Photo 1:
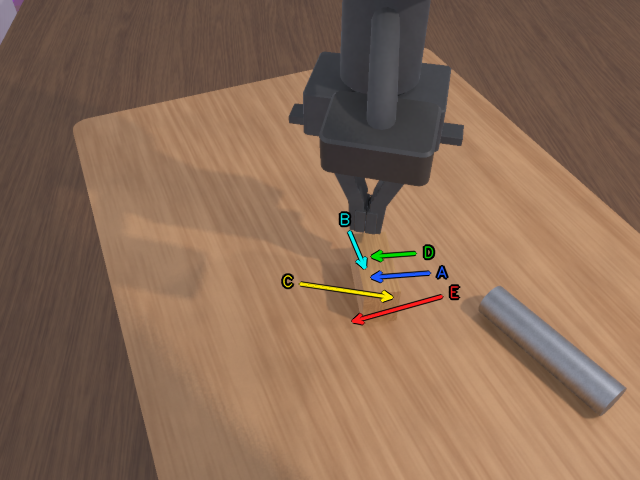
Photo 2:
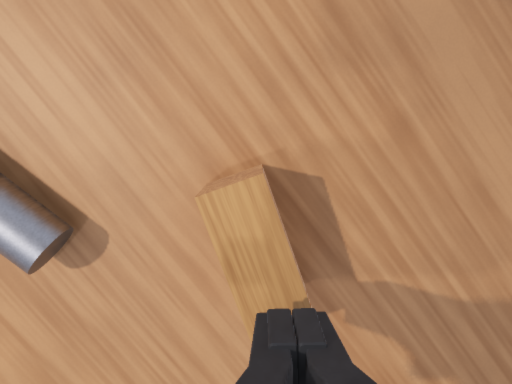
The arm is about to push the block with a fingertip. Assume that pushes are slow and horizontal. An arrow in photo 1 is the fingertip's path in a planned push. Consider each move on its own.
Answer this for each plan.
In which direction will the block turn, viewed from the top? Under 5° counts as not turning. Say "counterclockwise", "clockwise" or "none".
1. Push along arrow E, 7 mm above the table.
clockwise
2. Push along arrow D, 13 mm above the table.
counterclockwise
